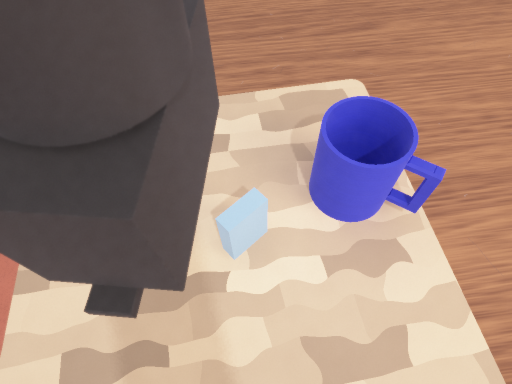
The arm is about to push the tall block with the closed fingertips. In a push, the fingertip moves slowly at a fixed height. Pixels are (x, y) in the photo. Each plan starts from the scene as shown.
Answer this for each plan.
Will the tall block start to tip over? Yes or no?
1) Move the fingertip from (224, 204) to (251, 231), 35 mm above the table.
Yes
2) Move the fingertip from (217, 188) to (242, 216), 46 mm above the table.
Yes
